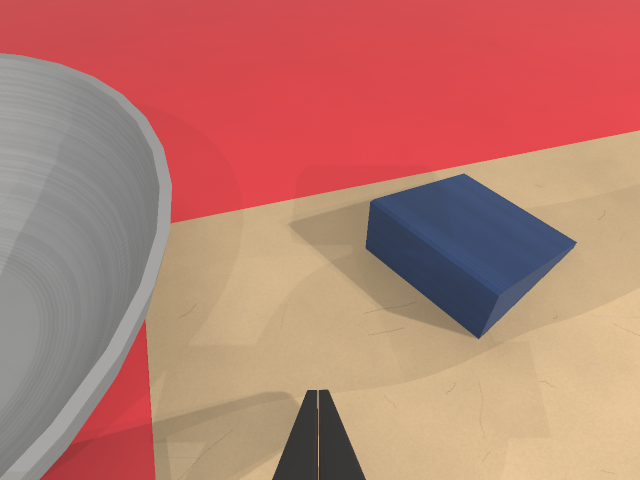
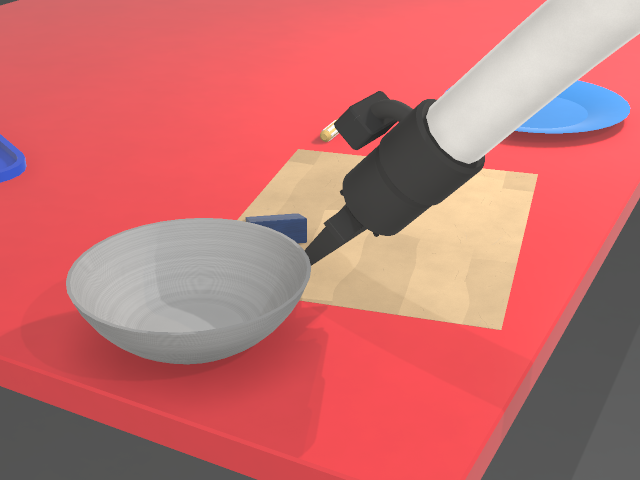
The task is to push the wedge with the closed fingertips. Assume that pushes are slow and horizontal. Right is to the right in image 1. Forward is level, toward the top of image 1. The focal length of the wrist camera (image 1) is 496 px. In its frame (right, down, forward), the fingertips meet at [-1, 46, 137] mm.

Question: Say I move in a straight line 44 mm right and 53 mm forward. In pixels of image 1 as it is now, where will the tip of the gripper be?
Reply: [444, 260]

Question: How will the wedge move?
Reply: It slides along with almost no turn.

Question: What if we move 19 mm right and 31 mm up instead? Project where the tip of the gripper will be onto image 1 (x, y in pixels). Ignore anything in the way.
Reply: [399, 352]

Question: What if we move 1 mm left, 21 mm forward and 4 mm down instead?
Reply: [314, 347]

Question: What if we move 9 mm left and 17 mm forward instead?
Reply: [287, 352]

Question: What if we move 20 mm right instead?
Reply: [389, 407]
